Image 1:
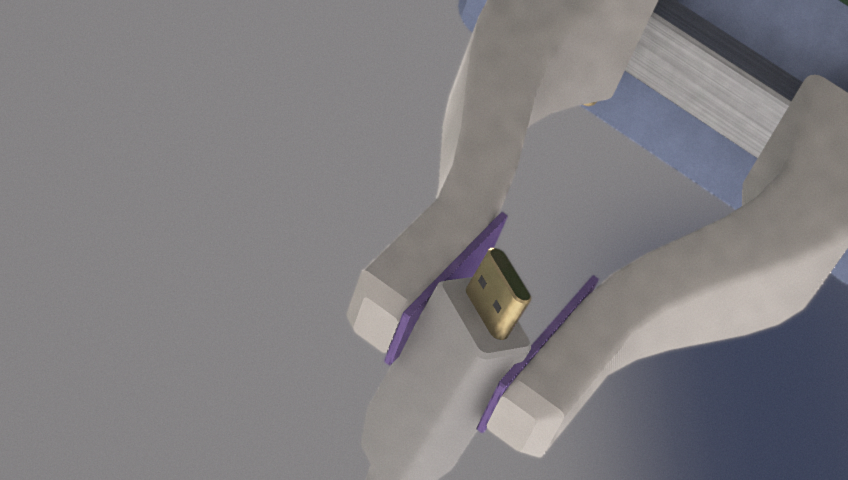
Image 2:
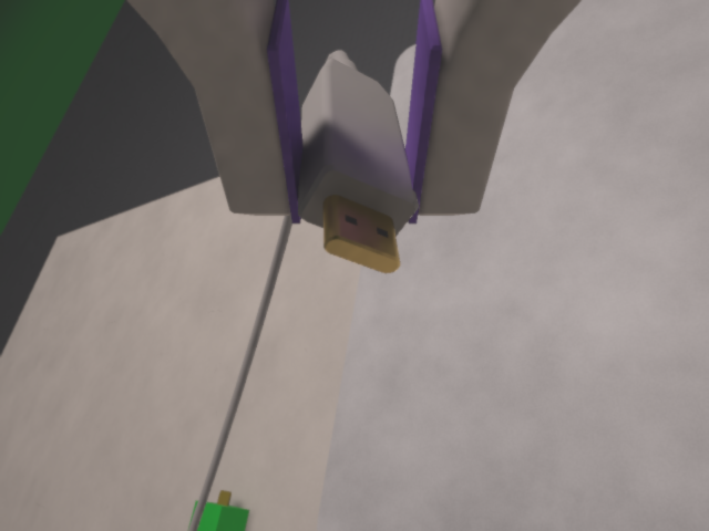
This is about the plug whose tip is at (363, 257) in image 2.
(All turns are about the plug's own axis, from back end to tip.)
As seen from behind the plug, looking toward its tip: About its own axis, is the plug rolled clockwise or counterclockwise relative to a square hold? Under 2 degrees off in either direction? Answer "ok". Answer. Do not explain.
counterclockwise
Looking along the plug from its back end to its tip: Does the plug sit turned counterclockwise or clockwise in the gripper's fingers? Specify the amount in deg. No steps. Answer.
28.9 degrees counterclockwise
